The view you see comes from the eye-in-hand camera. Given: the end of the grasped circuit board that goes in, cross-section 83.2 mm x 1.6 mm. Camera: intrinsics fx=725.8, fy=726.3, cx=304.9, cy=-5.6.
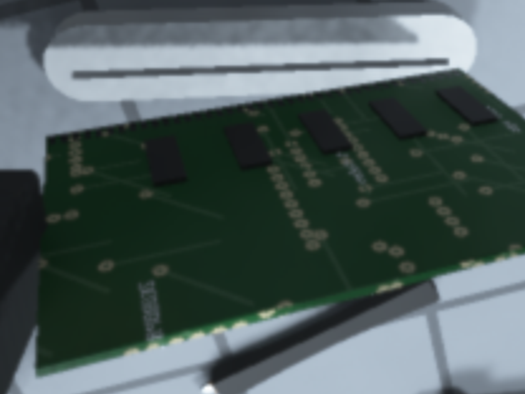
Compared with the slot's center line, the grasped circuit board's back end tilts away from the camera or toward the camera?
toward

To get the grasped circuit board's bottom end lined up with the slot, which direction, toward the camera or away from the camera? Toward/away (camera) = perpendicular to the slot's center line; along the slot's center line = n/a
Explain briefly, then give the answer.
Leading end at (269, 102), slot at (264, 68)
Gap along the axis ≈ 18.6 mm
Pushed straight in, it lands at (264, 56)
Its miss has a component of 11.5 px toward the camera
Scale that way ≈ 3.99 px/mm
Offset = 11.5 / 3.99 = 2.9 mm
Answer: away

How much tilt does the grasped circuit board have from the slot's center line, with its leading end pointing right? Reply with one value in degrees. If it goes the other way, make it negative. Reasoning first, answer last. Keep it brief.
Leading end at (269, 102)
50 mm back along its center line: (365, 260)
If it were straight, that would be at (290, 301)
The difference has a component of 78.7 px right
At about 7.48 px/mm, that's 78.7 / 7.48 = 10.5 mm
Its back end leans asin(10.5 / 50) = 12° that way, so its leading end points left
Answer: -12

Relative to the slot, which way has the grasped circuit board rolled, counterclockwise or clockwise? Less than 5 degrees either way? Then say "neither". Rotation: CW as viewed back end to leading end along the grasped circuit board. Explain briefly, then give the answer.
Across its leading end, its midline runs from (57, 137) to (450, 71)
Matched to the slot, that would run from (57, 132) to (450, 76)
So it's rolled about 1° counterclockwise
Answer: neither

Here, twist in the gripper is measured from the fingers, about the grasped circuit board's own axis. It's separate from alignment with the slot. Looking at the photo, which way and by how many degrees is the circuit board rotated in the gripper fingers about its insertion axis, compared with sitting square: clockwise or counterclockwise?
counterclockwise, 2°

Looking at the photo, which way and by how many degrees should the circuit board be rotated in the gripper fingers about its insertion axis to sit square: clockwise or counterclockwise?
clockwise, 2°
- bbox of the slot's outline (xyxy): [77, 58, 442, 79]
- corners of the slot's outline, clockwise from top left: (77, 71), (442, 58), (442, 65), (78, 79)
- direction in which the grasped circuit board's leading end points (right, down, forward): [-0.30, -0.29, 0.91]
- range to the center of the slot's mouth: 16.2 cm
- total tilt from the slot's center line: 13 degrees
